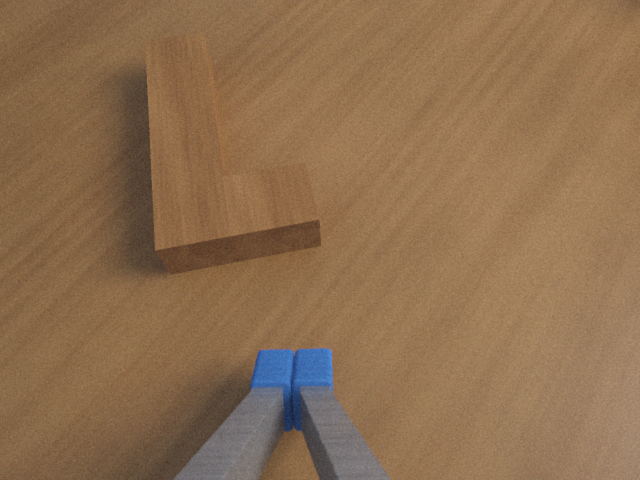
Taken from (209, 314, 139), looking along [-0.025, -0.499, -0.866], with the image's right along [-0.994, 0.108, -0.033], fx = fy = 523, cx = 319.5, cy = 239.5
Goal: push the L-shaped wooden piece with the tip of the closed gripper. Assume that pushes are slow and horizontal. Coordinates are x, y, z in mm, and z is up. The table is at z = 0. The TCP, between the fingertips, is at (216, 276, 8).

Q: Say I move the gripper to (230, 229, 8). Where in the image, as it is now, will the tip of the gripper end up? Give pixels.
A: (234, 221)

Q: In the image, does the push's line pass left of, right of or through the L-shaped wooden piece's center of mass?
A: Through it

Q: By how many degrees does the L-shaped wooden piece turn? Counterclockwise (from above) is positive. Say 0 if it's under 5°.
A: 0

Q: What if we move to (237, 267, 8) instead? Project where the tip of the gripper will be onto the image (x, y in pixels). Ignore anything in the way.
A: (211, 346)

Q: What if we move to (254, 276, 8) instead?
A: (145, 390)
